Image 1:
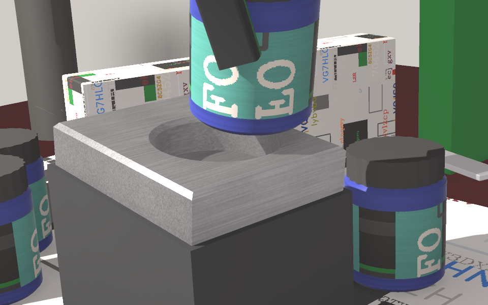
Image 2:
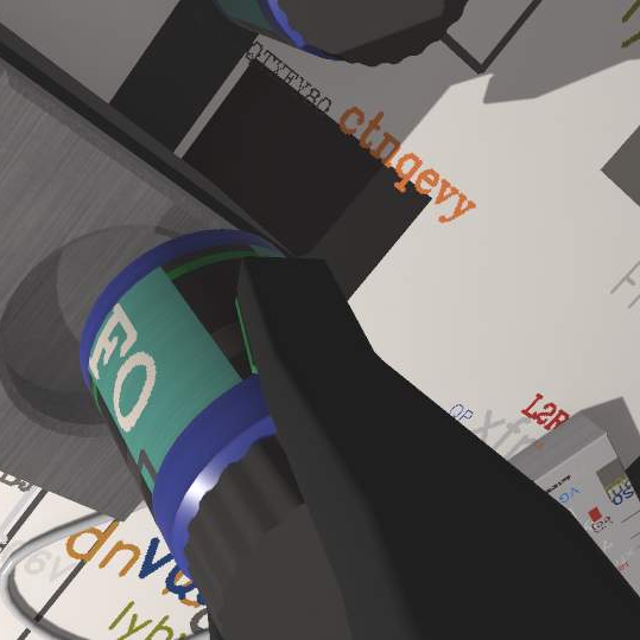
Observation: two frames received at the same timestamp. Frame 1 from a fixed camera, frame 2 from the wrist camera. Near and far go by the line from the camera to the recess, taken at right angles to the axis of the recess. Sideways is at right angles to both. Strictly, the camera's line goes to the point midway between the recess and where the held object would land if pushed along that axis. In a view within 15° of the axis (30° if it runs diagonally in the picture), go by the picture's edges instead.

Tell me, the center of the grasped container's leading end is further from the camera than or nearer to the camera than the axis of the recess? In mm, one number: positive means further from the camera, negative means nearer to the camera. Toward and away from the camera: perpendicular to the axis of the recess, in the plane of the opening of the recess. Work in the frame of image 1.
+4
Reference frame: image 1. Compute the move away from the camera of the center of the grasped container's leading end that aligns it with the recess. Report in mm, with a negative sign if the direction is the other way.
-4
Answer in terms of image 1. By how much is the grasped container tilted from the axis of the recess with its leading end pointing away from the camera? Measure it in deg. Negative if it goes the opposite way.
+6.6
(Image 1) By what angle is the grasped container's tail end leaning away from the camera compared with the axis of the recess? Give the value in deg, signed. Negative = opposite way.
-6.6
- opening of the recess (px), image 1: [216, 136]
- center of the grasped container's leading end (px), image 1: [250, 110]
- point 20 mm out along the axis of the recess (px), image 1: [217, 86]
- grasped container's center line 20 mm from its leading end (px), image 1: [252, 61]
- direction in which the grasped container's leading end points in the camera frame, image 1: [-0.03, 0.89, 0.46]
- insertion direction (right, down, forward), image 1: [-0.02, 0.93, 0.36]
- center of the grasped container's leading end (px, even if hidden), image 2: [186, 324]
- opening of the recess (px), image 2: [116, 337]
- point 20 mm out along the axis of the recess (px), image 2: [150, 390]
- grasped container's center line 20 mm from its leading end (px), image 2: [230, 388]
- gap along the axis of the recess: 9 mm
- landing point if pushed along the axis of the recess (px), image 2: [169, 302]
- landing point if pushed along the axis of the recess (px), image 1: [249, 133]
